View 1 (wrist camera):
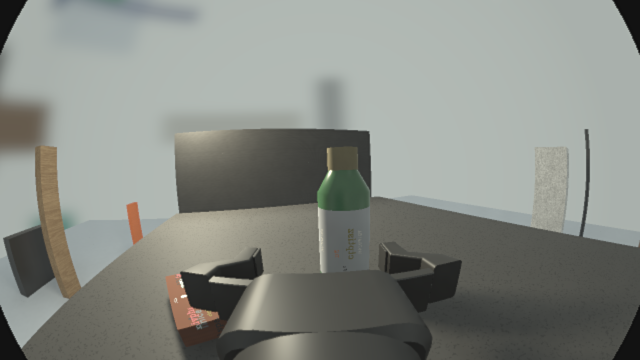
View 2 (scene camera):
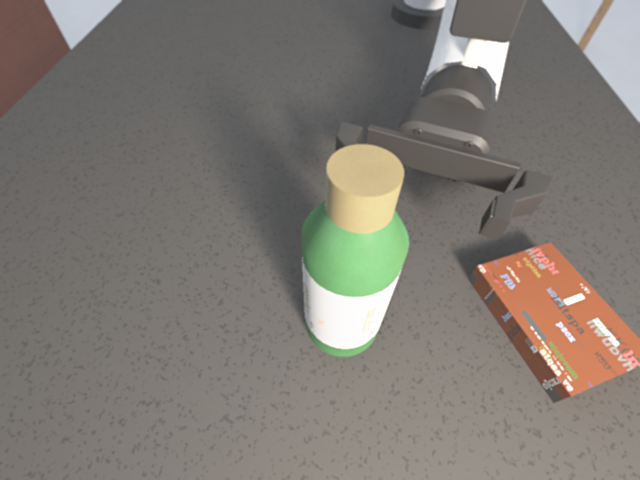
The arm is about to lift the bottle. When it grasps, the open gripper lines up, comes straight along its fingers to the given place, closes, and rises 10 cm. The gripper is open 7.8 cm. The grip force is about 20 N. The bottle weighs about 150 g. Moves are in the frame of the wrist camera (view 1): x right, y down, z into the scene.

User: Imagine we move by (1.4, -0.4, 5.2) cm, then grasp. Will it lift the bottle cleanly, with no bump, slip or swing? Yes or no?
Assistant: No
